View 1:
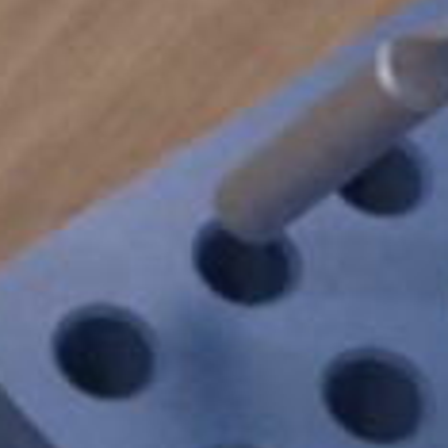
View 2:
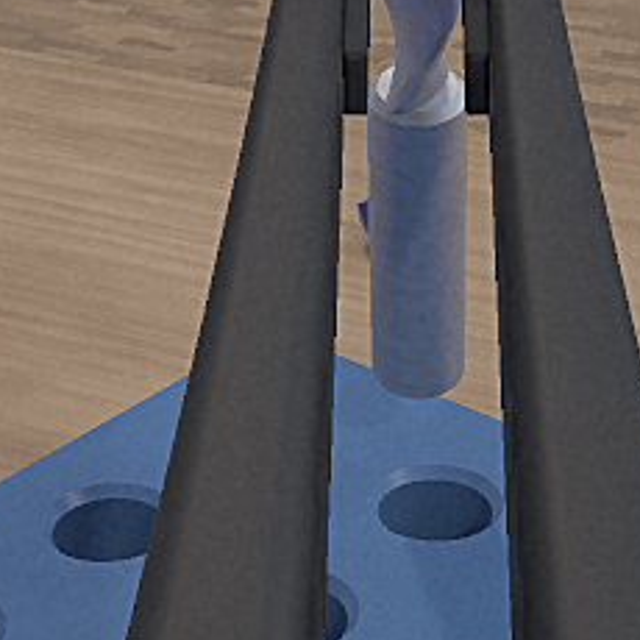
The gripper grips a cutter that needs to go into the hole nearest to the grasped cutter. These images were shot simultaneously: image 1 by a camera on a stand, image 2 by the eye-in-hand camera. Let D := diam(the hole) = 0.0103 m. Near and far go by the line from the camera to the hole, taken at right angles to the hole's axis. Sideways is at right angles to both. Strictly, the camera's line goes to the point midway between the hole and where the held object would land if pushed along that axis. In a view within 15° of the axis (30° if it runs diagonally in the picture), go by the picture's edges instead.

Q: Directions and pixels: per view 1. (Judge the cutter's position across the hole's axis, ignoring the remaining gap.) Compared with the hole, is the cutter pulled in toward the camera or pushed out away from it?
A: Pulled in
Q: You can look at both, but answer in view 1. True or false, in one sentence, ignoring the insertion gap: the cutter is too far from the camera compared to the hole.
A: False, it is not too far from the camera.
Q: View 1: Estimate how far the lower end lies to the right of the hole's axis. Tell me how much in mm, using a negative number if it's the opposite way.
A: -2.6
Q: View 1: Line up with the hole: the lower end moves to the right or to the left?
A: right
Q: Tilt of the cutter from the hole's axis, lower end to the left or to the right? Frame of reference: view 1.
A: left
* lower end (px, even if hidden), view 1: (243, 211)
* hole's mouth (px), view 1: (246, 260)
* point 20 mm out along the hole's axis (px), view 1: (296, 161)
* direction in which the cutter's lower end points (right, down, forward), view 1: [-0.29, 0.42, 0.86]
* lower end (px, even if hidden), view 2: (418, 370)
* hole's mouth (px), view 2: (435, 501)
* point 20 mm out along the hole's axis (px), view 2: (436, 296)
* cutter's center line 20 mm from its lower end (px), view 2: (417, 199)
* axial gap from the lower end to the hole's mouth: 11.2 mm
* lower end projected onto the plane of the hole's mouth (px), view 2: (417, 482)
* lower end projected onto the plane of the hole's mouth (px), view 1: (216, 264)
